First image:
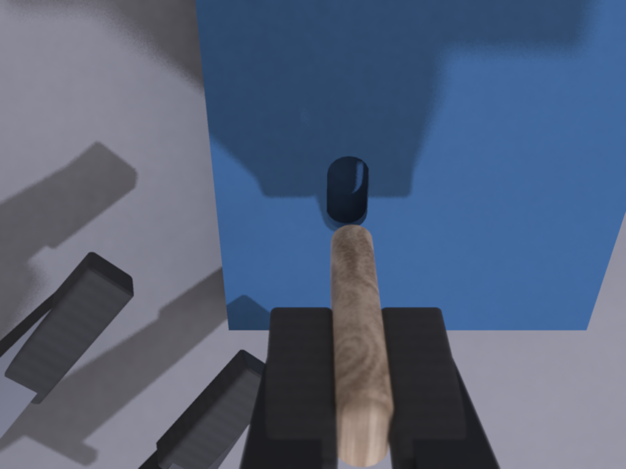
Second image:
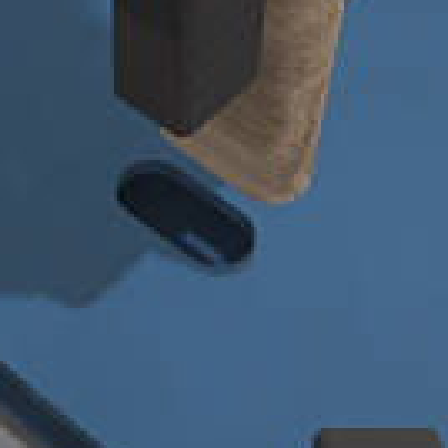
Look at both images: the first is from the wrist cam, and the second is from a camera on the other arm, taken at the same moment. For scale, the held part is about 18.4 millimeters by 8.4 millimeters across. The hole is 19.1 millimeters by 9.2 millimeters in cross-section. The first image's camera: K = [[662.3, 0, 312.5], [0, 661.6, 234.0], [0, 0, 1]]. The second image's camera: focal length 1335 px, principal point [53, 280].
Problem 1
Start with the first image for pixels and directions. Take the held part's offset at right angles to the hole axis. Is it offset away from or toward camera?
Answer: Away
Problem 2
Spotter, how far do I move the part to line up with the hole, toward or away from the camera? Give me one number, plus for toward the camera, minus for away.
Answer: +6 mm
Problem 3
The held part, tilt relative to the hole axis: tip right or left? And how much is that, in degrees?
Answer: 0°
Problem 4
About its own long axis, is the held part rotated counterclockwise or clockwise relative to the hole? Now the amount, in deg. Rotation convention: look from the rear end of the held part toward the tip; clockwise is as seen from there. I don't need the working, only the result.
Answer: 0°
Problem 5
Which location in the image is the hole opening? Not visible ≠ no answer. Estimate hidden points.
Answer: [347, 194]
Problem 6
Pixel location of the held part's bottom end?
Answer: [350, 258]
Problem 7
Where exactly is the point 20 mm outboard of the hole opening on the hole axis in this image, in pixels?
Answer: [351, 248]
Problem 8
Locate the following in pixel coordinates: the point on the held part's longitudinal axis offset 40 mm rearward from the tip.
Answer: [362, 413]
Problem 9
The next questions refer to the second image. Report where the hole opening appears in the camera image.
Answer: [184, 211]
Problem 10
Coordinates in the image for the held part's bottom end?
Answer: [233, 152]
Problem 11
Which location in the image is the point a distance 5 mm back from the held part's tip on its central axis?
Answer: [236, 121]
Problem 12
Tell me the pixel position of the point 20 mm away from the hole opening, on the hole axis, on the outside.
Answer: [192, 98]
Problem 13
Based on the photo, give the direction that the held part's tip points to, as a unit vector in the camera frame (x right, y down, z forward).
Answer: [0.04, 0.56, 0.83]
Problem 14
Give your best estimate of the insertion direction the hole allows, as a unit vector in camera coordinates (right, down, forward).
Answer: [0.04, 0.56, 0.83]
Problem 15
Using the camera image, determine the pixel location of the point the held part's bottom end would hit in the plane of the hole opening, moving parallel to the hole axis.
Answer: [223, 238]
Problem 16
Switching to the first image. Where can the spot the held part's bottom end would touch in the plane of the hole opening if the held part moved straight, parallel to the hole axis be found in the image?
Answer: [347, 216]
